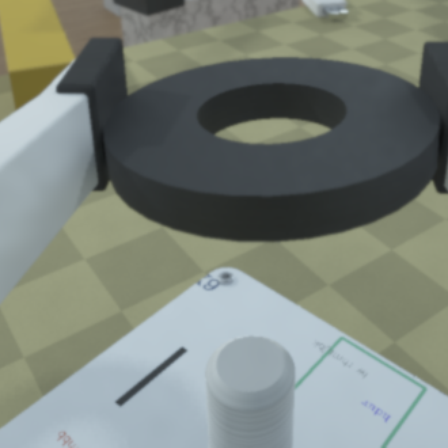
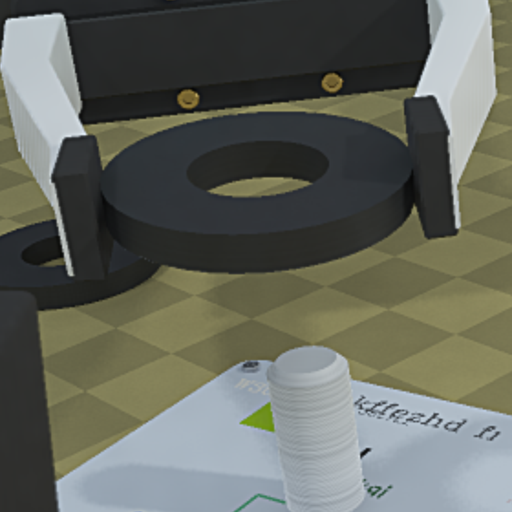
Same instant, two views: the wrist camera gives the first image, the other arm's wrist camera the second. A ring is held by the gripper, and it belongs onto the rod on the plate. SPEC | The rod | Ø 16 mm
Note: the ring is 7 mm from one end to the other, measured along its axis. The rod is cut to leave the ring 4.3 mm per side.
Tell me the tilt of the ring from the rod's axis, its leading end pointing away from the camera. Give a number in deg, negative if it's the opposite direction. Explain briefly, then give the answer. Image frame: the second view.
If it were straight, the ring would be seen about 70° from end-on
It's seen about 66° from end-on
Its back end leans 70 - 66 = 4° toward the camera, so its leading end points away from the camera
Answer: 4
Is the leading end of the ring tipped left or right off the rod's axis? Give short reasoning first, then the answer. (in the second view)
Leading end at (261, 205)
10 mm back along its center line: (256, 152)
If it were straight, that would be at (253, 151)
The difference has a component of 2.7 px right
At about 5.83 px/mm, that's 2.7 / 5.83 = 0.5 mm
Its back end leans asin(0.5 / 10) = 3° that way, so its leading end points left
Answer: Left
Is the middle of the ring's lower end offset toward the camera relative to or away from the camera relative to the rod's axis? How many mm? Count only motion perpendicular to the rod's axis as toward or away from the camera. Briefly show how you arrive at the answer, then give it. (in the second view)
The second view: leading end at (261, 205), rod at (306, 359)
The first view: leading end at (273, 148), rod at (250, 362)
Let g be the gap along the axis, d the offset away from the second view's camera, and s the offset to the right in the second view
s ≈ -4.0 mm
In the second view it looks 27.9 mm out along the axis: 0.9 g + 0.43 d = 27.9
In the first view it looks 32.9 mm out along the axis: 0.66 g - 0.75 d + 0.01 s = 32.9
Solving: g = 36.6 mm, d = -11.7 mm
Answer: Toward, 11.7 mm
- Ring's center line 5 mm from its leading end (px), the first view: (272, 121)
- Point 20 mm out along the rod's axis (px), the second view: (292, 264)
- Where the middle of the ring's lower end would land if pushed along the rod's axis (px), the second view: (289, 389)
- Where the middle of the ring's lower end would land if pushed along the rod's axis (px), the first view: (271, 312)
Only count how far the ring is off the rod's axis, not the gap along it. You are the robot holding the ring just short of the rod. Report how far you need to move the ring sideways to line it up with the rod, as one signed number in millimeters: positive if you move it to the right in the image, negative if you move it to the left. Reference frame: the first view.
-3.9 mm
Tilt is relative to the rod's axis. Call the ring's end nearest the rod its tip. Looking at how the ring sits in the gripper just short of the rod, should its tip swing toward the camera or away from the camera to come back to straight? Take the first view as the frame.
Its tip should swing 4° away from the camera.
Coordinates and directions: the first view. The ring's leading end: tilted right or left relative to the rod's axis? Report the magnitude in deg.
Right, 3°
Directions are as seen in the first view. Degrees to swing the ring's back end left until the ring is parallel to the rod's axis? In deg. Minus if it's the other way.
-3
